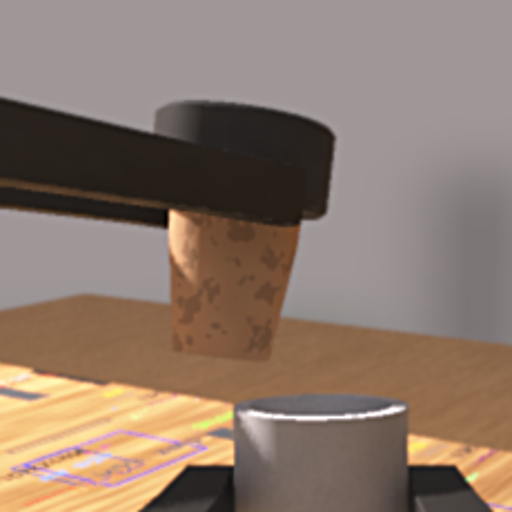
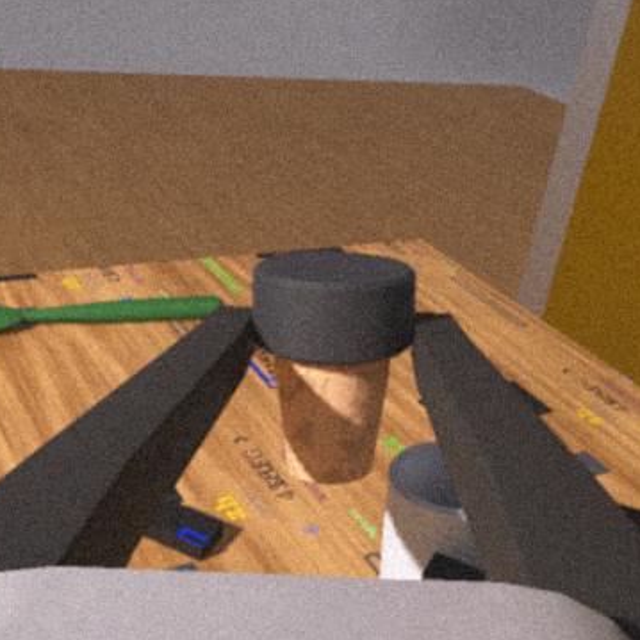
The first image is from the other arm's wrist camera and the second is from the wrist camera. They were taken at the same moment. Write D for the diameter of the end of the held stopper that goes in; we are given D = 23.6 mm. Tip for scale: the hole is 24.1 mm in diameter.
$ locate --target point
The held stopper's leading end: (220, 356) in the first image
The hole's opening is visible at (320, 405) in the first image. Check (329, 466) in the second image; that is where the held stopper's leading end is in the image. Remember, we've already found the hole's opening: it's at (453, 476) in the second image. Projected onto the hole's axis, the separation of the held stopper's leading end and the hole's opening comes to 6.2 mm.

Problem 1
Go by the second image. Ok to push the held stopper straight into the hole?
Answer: No. Swing the held stopper's tail end 2° right and 9° toward the camera, pivoting on its tip. Move the held stopper 26.9 mm right and 10.1 mm away from the camera. Then slide it straight in.
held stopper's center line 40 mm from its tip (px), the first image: (245, 138)
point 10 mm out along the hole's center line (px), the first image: (319, 345)
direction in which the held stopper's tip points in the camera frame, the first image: [-0.12, 0.99, 0.05]
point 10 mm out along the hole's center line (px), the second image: (458, 437)
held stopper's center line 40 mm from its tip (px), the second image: (334, 281)
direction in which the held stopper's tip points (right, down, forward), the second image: [-0.03, 0.98, 0.22]
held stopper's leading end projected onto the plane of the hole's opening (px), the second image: (328, 490)
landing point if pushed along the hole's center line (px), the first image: (221, 390)
